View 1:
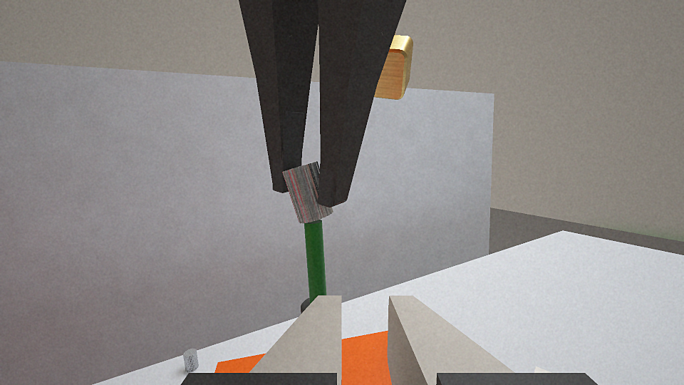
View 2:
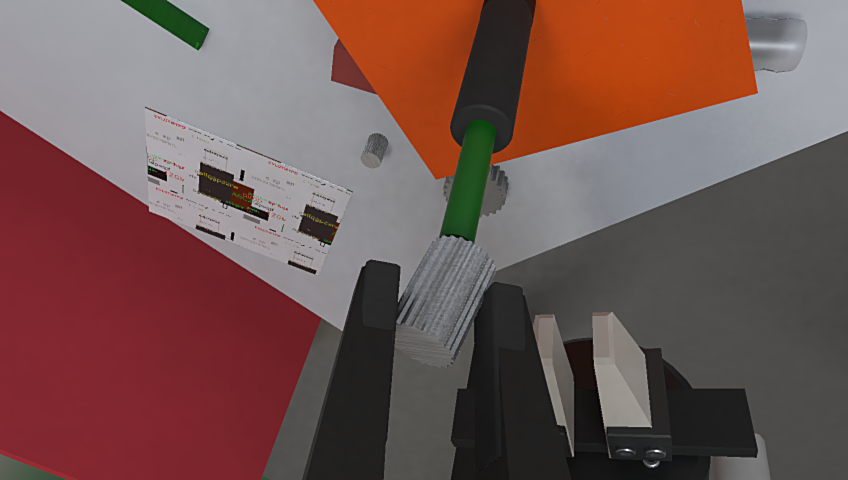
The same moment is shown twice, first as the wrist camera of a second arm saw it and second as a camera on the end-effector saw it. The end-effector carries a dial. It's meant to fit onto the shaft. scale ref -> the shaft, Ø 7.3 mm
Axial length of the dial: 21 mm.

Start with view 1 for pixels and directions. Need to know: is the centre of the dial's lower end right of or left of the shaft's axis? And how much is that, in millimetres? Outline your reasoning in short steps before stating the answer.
Leading end at (316, 216), shaft at (313, 221)
Gap along the axis ≈ 2.3 mm
Pushed straight on, it lands at (316, 222)
Its miss has a component of 3.5 px right
Scale that way ≈ 2.5 px/mm
Offset = 3.5 / 2.5 = 1.4 mm
Final answer: Right, 1.4 mm
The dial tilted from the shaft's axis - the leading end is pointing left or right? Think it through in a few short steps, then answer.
Leading end at (316, 216)
20 mm back along its center line: (300, 168)
If it were straight, that would be at (312, 166)
The difference has a component of 12.3 px left
At about 2.6 px/mm, that's 12.3 / 2.6 = 4.7 mm
Its back end leans asin(4.7 / 20) = 14° that way, so its leading end points right
Final answer: Right
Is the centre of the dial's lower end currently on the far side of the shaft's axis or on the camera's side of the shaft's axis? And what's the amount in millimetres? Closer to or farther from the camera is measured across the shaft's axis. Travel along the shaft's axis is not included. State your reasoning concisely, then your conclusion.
View 1: leading end at (316, 216), shaft at (313, 221)
View 2: leading end at (463, 259), shaft at (455, 246)
Let g be the gap along the axis, d the offset away from view 1's camera, and s the offset to the right in view 1
s ≈ 1.4 mm
In view 1 it looks 1.7 mm out along the axis: 0.97 g + 0.25 d = 1.7
In view 2 it looks 2.3 mm out along the axis: 0.78 g - 0.54 d - 0.31 s = 2.3
Solving: g = 2.2 mm, d = -1.8 mm
Final answer: Camera's side, 1.8 mm
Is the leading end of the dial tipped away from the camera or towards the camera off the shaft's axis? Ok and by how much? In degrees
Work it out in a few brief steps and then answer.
If it were straight, the dial would be seen about 76° from end-on
It's seen about 79° from end-on
Its back end leans 79 - 76 = 3° away from the camera, so its leading end points towards the camera
Final answer: Towards, 3°
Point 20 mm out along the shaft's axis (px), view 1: (309, 172)
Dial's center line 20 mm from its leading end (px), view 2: (420, 341)
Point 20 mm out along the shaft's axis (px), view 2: (436, 330)
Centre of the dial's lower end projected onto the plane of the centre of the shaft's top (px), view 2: (464, 250)
